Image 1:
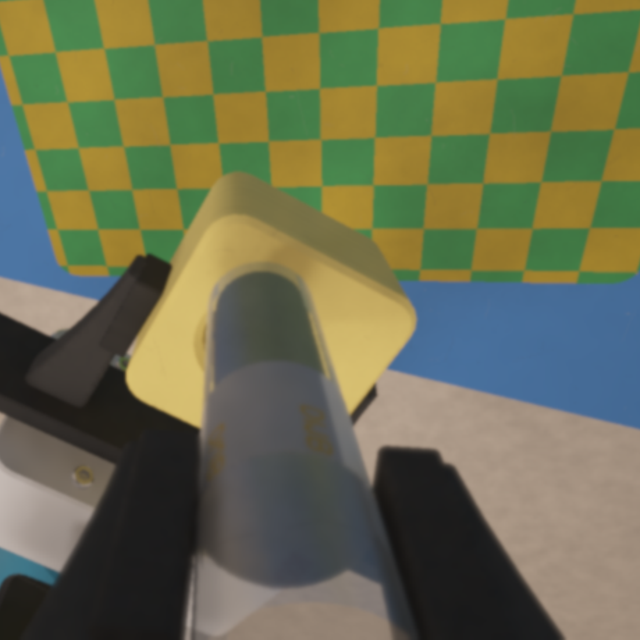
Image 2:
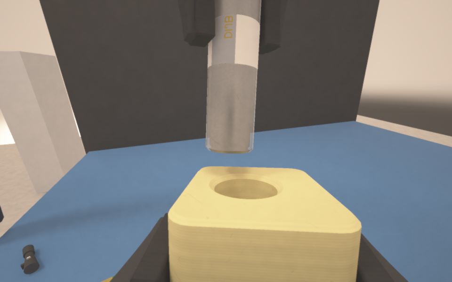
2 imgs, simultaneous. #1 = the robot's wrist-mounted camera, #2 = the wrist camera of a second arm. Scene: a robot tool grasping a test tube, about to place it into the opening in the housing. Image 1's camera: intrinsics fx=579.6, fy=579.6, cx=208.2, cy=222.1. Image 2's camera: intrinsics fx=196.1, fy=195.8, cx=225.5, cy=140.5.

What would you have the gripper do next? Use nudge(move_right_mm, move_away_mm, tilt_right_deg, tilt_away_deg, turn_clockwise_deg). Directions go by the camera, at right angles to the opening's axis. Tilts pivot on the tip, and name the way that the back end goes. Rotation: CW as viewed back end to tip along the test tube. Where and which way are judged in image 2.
nudge(5.7, -11.7, -2, -1, 0)
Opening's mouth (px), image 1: [254, 345]
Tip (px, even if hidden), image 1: [260, 306]
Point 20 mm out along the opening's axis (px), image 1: [257, 416]
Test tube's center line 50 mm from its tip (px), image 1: [295, 597]
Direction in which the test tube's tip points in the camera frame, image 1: [0.02, -0.35, 0.94]
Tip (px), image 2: [229, 149]
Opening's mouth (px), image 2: [245, 183]
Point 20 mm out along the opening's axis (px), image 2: [247, 120]
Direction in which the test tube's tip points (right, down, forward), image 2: [-0.04, 0.99, 0.12]
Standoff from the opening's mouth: 8.8 mm
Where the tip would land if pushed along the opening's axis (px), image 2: [229, 172]
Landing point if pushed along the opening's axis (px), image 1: [258, 283]
